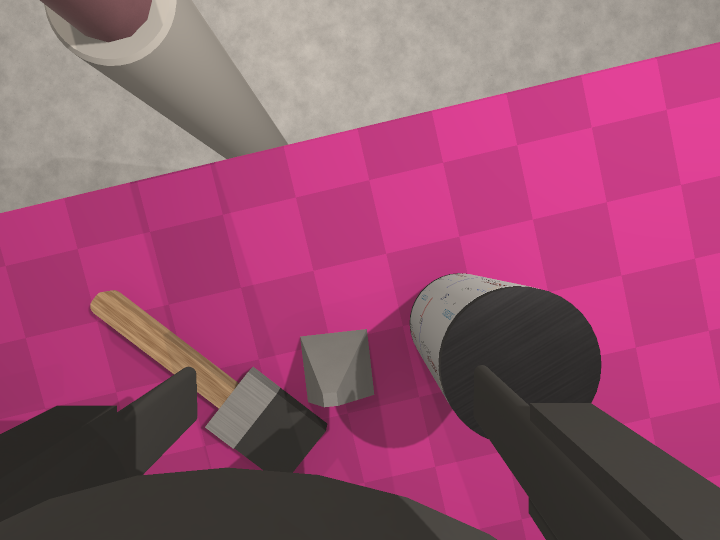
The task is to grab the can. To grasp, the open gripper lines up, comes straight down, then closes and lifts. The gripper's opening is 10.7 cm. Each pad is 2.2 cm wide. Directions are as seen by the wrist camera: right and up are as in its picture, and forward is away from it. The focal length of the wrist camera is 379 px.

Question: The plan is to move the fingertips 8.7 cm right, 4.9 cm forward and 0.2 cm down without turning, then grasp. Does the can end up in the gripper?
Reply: Yes.

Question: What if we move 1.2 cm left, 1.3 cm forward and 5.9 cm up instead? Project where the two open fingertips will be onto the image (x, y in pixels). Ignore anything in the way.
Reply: (182, 244) and (436, 243)

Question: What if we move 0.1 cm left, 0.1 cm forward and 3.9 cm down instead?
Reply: (194, 493) and (469, 491)

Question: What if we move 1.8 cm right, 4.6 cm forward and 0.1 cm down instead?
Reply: (272, 366) and (481, 365)

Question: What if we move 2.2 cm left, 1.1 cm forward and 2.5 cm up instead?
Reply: (155, 325) and (411, 324)
